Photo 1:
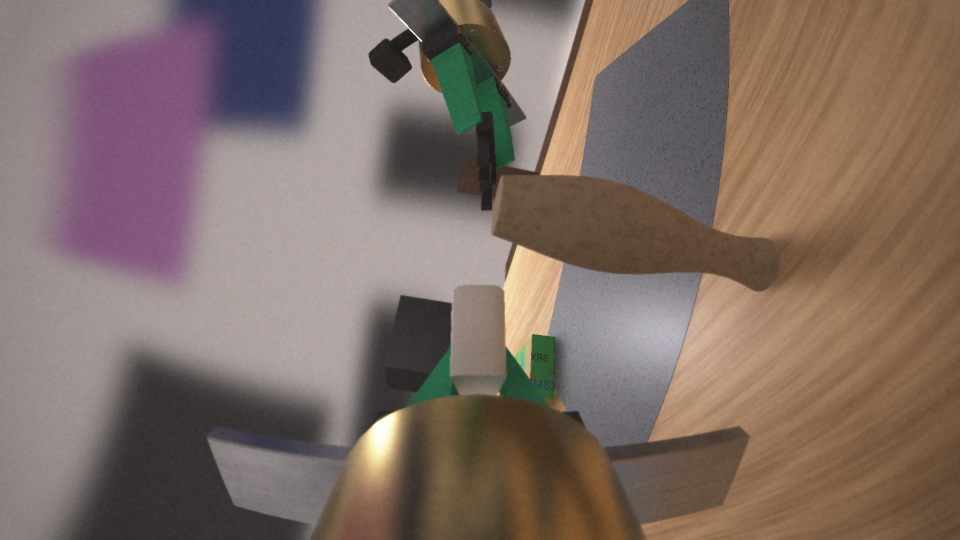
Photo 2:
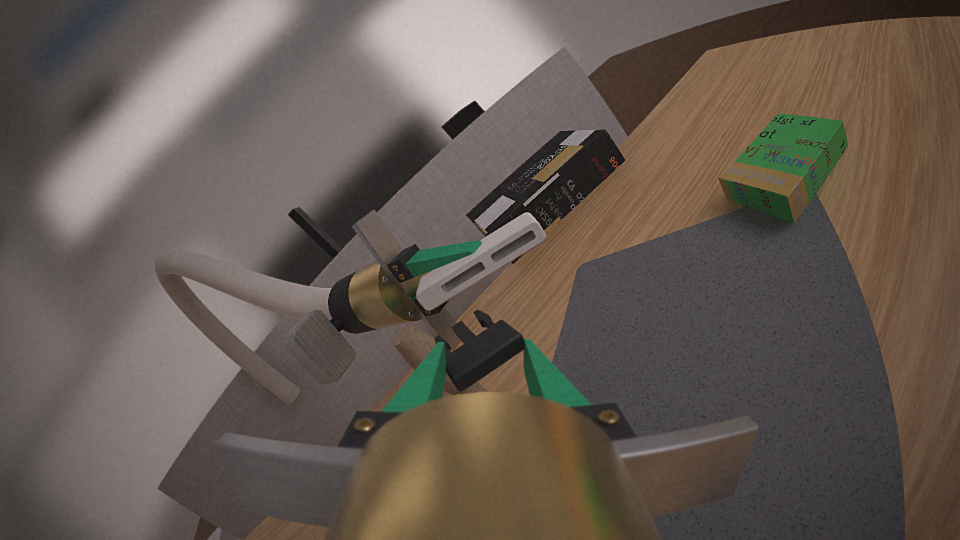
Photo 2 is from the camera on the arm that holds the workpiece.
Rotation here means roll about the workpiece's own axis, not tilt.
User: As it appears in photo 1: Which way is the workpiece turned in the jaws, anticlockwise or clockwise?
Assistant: clockwise

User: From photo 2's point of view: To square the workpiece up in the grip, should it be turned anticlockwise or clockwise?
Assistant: clockwise
